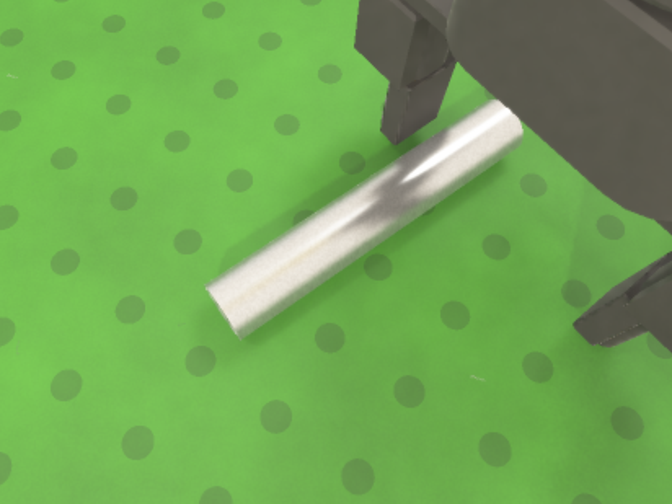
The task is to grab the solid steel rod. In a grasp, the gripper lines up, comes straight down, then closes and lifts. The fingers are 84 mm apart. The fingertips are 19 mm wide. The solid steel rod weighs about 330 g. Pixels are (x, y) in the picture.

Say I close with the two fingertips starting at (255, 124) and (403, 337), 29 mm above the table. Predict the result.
The fingers miss it, and close on air.
